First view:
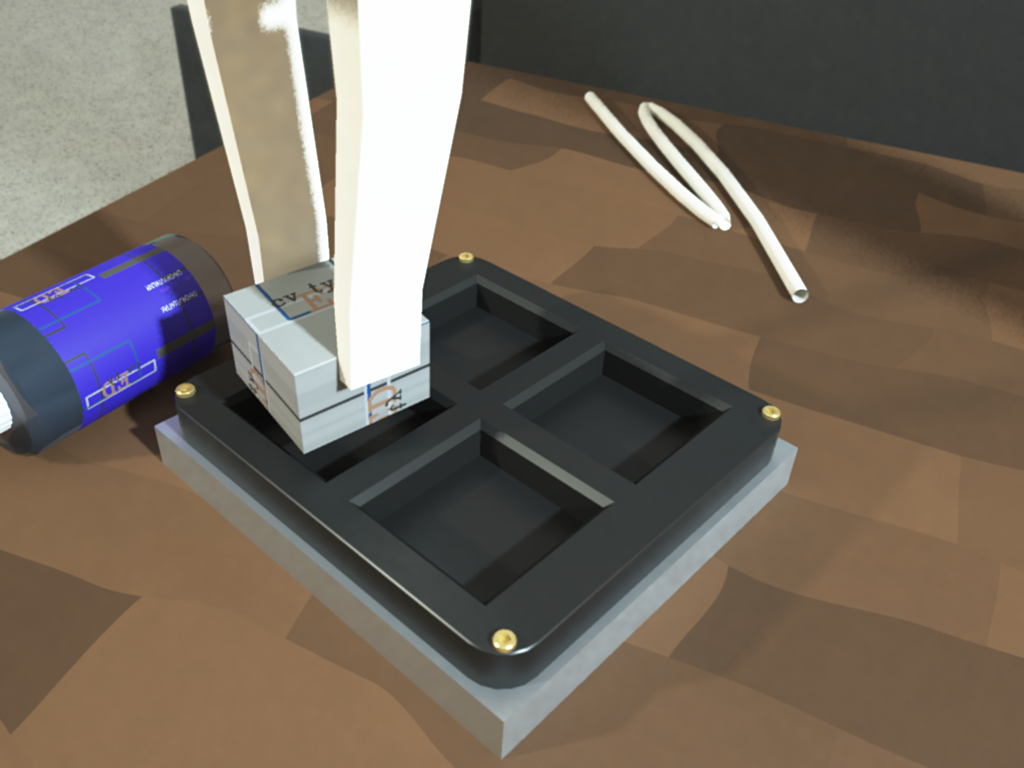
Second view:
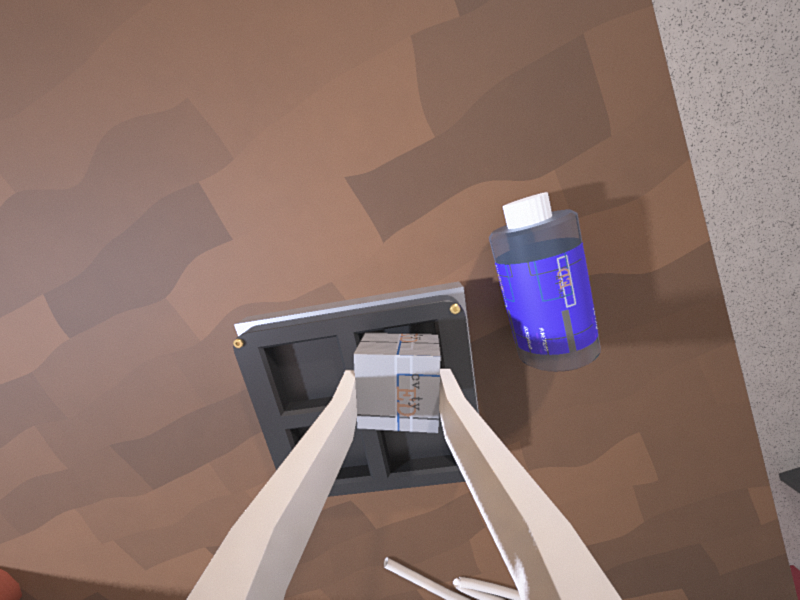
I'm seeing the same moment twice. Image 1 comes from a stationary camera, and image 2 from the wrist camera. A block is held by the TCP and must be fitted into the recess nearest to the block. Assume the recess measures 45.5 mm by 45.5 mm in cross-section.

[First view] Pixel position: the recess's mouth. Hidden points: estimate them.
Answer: (339, 402)

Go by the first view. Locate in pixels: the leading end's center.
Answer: (332, 385)

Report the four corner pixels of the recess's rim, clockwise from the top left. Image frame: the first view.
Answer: (228, 401), (349, 341), (448, 403), (326, 476)

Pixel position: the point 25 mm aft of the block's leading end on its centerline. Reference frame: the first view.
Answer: (326, 316)

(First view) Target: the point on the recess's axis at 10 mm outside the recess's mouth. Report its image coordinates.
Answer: (337, 375)

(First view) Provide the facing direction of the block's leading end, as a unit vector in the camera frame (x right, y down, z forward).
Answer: [-0.06, 0.75, 0.66]

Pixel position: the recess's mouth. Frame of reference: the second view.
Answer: (402, 363)

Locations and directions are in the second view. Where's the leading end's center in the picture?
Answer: (401, 367)

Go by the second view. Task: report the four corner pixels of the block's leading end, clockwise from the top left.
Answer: (365, 333), (437, 334), (436, 400), (368, 396)

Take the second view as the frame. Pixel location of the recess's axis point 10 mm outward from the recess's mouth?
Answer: (402, 372)

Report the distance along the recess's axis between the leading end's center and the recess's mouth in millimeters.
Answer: 7 mm

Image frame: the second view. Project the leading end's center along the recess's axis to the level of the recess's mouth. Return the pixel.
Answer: (401, 360)

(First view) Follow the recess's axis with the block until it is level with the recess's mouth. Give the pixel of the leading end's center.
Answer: (334, 405)

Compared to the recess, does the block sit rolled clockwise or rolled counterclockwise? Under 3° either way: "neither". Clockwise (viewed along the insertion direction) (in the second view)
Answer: clockwise

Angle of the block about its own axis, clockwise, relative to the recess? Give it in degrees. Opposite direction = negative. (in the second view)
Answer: 9.2

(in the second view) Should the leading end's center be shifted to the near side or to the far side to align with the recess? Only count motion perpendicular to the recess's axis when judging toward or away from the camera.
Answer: far side

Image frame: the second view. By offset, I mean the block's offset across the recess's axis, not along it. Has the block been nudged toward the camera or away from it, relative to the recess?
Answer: Toward it

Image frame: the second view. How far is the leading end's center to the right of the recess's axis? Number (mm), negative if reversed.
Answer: 0

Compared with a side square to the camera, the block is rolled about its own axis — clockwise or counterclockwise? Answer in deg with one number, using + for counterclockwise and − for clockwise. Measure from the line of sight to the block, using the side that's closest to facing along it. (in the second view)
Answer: 9.5

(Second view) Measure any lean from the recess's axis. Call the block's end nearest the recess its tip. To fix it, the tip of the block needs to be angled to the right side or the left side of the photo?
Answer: It needs to be angled to the left side.

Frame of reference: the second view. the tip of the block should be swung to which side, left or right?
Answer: left

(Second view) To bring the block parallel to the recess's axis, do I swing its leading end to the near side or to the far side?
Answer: near side

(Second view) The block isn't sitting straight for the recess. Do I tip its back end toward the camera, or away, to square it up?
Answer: Away
